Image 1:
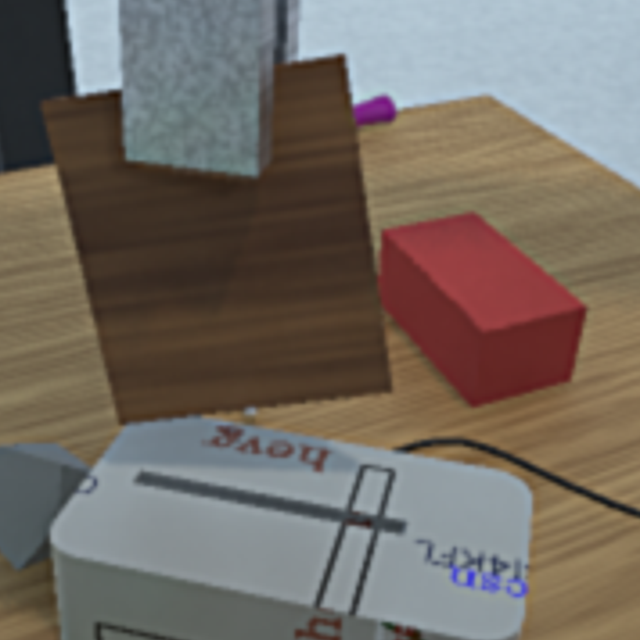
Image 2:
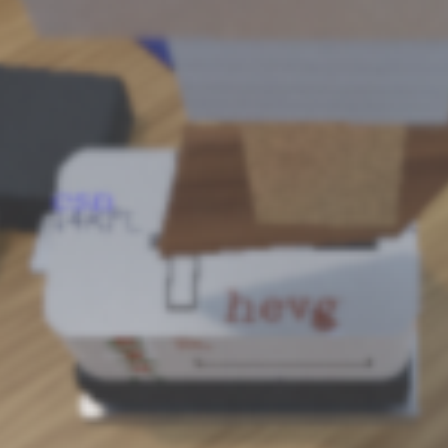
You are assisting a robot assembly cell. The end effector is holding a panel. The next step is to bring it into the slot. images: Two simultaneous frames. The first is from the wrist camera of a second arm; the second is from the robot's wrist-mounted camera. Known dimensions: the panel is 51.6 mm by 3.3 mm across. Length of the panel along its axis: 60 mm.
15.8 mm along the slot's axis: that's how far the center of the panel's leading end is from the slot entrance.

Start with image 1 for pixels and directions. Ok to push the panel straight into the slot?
No. Tilt the panel's tail end 11 degrees right and 11 degrees towards the camera, pivoting on its leading end. Turn it 10 degrees clockwise, as seen from its tail end. Move the panel 2.8 mm right and 8.4 mm towards the camera. Then push it straight in.
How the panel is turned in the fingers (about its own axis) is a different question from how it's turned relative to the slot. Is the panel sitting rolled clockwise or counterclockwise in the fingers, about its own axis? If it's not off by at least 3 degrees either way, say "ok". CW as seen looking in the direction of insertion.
counterclockwise
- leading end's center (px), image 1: (255, 406)
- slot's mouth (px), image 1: (267, 501)
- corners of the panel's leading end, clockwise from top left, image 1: (123, 418), (392, 386), (393, 393), (119, 425)
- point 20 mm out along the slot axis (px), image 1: (270, 413)
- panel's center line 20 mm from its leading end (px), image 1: (235, 305)
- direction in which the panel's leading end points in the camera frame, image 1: [0.15, 0.93, 0.32]
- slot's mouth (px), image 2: (264, 241)
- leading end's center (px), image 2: (281, 241)
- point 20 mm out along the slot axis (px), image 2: (257, 200)
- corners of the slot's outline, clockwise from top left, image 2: (149, 232), (379, 233), (379, 249), (148, 249)
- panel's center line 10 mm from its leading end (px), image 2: (290, 226)
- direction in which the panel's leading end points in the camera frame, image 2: [-0.26, 0.24, 0.94]
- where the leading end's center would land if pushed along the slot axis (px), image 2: (285, 271)
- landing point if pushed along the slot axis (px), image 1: (253, 474)
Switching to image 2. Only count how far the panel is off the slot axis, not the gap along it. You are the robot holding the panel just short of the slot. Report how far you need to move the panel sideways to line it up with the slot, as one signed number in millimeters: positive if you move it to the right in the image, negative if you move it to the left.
-3.7 mm
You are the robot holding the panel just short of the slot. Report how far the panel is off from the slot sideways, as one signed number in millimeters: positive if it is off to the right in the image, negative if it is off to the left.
+3.7 mm
